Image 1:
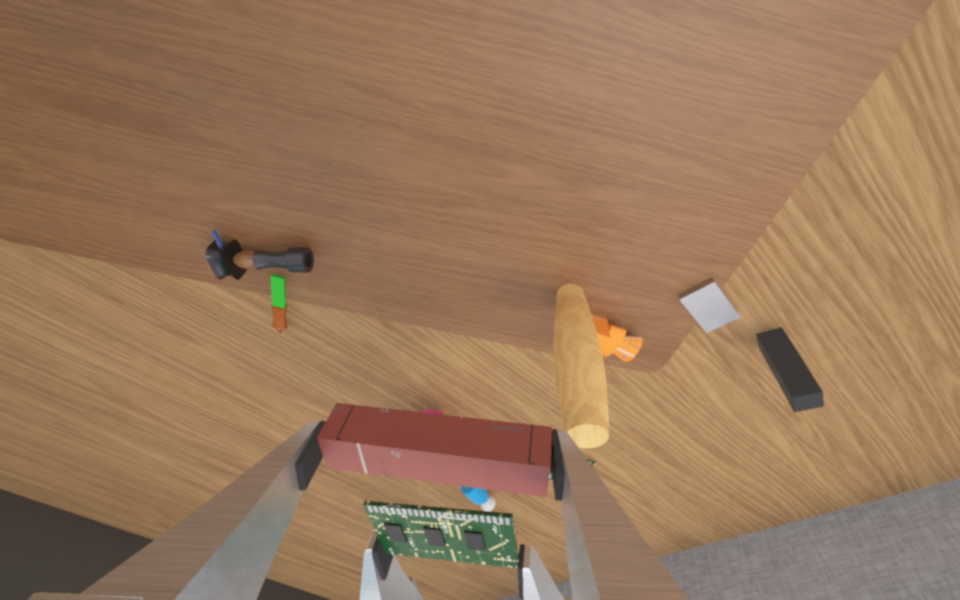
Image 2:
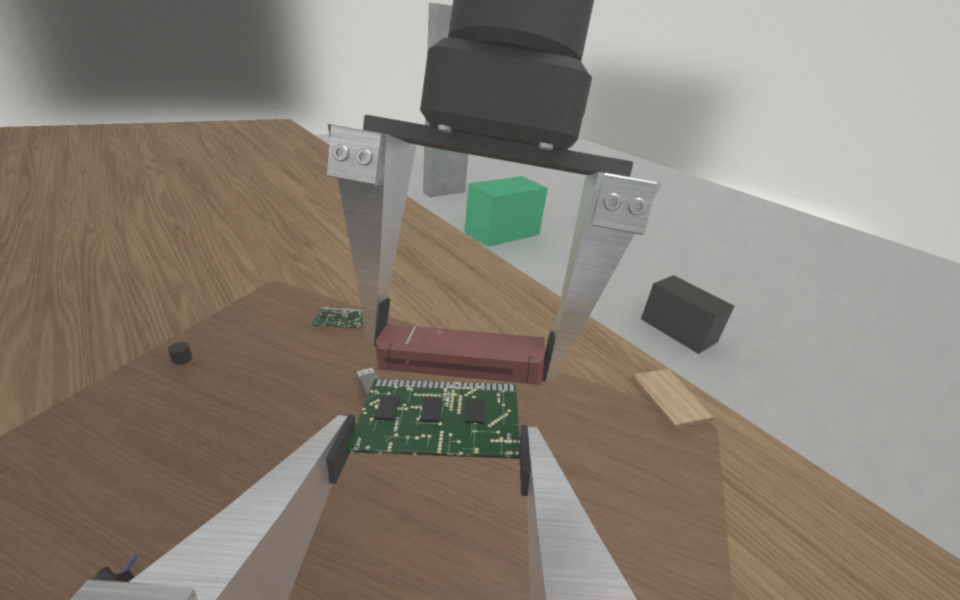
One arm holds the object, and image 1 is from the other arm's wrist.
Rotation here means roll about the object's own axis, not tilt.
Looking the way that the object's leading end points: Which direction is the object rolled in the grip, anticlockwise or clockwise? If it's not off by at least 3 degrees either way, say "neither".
neither
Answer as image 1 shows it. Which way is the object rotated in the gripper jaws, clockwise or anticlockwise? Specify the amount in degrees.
0 degrees
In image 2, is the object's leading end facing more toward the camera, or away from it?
Away
